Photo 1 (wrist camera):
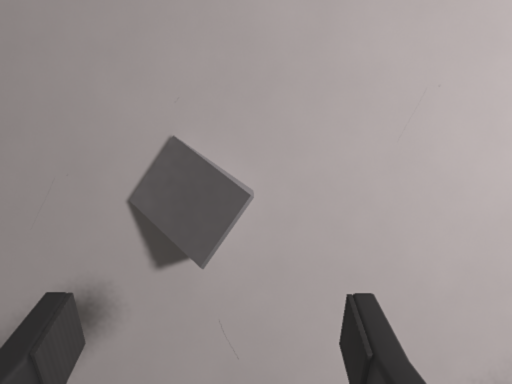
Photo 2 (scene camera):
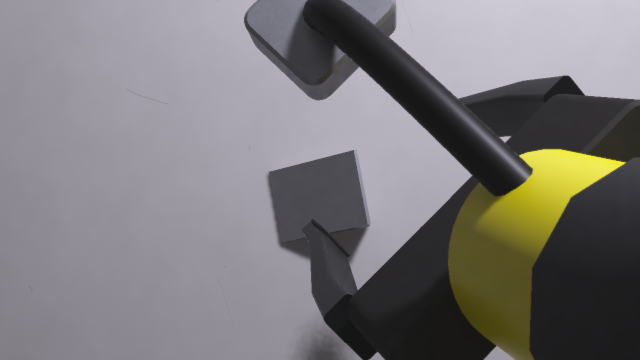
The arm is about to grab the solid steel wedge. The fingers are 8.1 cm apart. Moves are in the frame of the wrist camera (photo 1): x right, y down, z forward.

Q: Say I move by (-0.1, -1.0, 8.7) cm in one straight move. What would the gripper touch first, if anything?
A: Nothing

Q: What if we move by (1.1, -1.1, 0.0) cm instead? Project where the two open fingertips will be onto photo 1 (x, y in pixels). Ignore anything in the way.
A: (117, 281) and (379, 282)

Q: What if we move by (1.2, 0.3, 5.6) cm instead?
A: (162, 285) and (340, 285)
